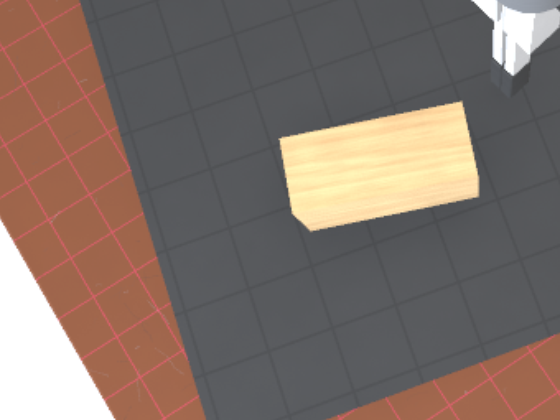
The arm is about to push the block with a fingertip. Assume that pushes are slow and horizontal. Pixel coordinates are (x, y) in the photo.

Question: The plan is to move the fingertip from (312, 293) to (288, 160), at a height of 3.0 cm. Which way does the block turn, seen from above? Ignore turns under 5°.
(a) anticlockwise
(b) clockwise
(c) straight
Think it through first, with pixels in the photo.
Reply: In the photo, it goes mostly up.
The center of mass is at (383, 168). Projected to the push's height, it's at (380, 162).
The push's line passes left of the center of mass.
Pushing up, left of the center of mass, turns it clockwise.
Answer: b
